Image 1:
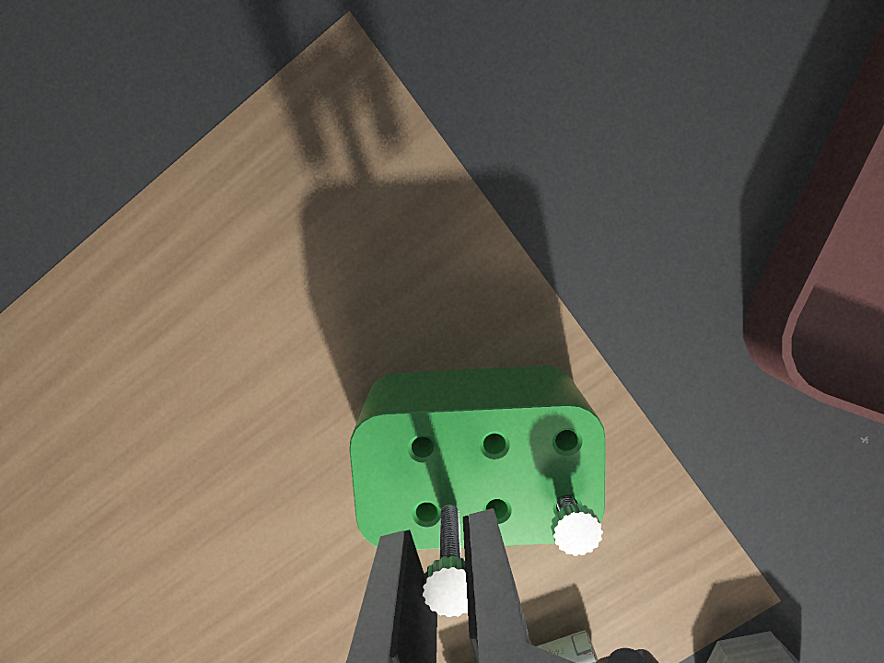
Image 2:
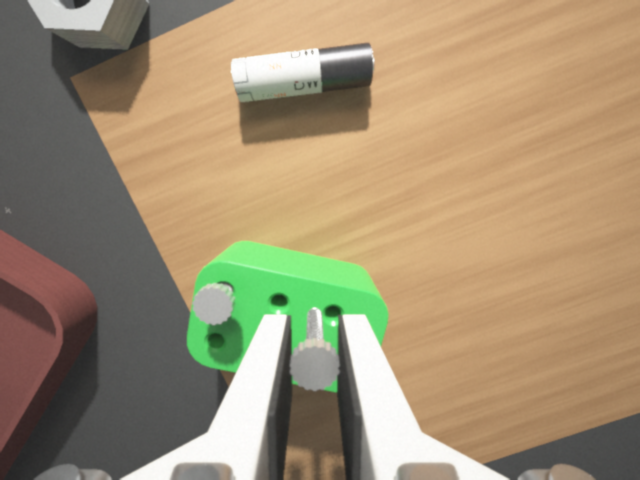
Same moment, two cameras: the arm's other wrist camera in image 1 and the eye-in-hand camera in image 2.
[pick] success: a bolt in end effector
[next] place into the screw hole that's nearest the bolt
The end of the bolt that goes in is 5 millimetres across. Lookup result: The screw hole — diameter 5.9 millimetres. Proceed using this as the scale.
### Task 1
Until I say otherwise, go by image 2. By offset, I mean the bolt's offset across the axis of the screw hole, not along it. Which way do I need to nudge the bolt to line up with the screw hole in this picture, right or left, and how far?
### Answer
Right, 6.2 mm
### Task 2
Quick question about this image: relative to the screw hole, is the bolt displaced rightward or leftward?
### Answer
It's displaced leftward.
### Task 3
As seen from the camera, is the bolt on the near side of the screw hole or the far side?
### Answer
near
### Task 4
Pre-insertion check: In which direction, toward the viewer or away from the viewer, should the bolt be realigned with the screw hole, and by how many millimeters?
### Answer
Away from the viewer, 1.0 mm
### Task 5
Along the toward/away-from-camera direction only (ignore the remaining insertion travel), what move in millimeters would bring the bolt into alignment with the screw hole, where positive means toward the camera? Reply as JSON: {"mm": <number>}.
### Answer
{"mm": -1.0}
